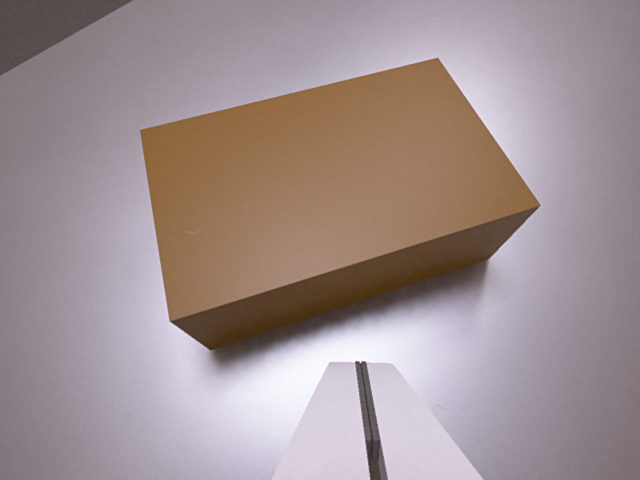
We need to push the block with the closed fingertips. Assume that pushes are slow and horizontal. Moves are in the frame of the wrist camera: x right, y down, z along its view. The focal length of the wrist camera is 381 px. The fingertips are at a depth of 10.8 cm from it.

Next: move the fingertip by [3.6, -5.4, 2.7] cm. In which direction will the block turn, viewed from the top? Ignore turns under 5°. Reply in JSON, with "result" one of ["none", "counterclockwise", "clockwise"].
{"result": "counterclockwise"}
